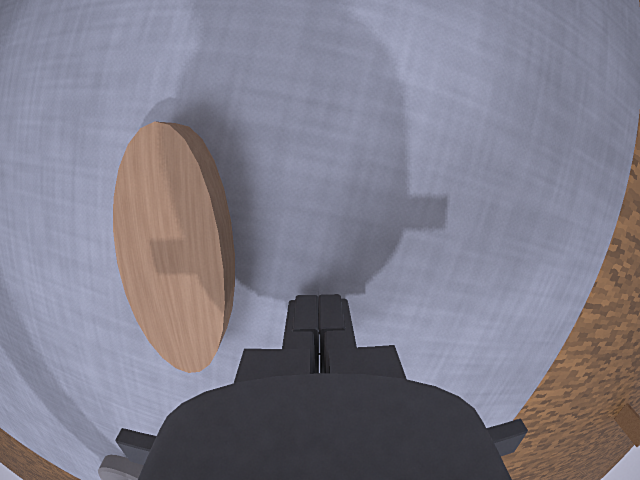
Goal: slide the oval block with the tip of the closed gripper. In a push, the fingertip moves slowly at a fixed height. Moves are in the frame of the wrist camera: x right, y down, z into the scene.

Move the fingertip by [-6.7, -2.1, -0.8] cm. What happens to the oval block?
It slides, and turns clockwise by about 20° (seen from above).

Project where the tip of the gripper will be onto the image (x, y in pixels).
[172, 273]

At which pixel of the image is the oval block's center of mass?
[174, 258]

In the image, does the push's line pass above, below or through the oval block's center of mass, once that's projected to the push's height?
Below it

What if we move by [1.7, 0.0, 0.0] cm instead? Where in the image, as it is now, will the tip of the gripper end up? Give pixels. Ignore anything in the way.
[355, 319]

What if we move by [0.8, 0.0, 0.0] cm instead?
[336, 319]
